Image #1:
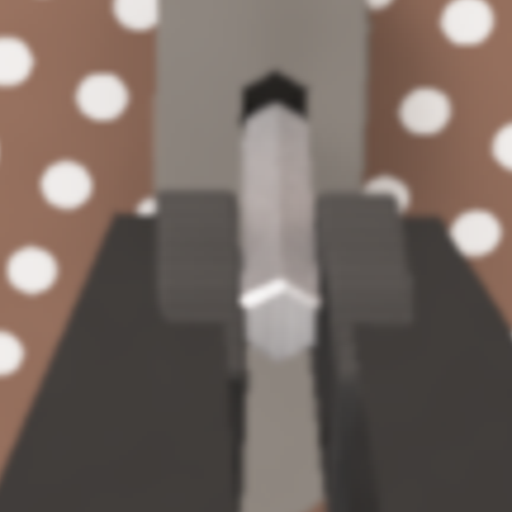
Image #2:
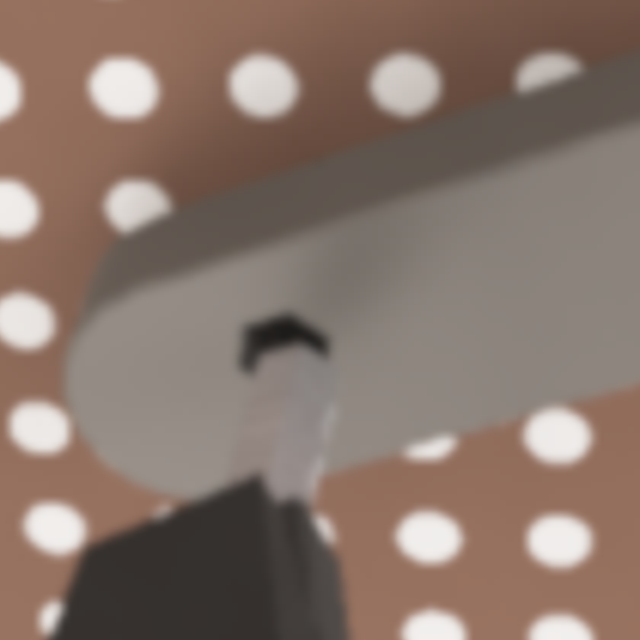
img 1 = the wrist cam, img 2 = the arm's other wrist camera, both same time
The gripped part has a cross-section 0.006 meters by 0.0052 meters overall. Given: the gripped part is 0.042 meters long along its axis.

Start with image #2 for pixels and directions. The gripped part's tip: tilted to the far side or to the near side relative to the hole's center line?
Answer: near side
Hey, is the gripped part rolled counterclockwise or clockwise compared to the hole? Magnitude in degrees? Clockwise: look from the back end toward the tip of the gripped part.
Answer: 0°
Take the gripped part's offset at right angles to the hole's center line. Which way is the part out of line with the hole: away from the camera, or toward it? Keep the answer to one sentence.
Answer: It is out of line toward the camera.
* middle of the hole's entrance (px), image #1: [274, 106]
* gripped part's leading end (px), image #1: [275, 135]
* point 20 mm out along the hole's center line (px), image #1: [288, 194]
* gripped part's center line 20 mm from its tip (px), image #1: [277, 215]
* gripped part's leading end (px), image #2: [298, 375]
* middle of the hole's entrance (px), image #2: [283, 353]
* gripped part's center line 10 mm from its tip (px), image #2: [273, 476]
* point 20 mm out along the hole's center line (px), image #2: [240, 541]
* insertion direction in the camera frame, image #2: [0.19, -0.61, 0.77]
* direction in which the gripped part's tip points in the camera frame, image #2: [0.22, -0.66, 0.72]
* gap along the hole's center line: 3.2 mm
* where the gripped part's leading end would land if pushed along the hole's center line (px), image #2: [304, 348]
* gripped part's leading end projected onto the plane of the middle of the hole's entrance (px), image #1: [273, 122]
